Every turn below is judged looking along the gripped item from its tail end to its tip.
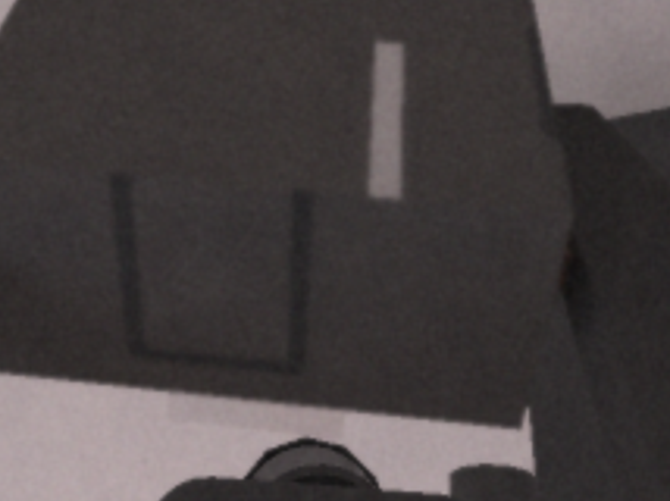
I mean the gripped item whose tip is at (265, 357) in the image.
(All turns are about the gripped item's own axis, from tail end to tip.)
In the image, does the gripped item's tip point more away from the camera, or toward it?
Away

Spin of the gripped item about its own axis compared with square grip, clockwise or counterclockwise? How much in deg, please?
7° clockwise
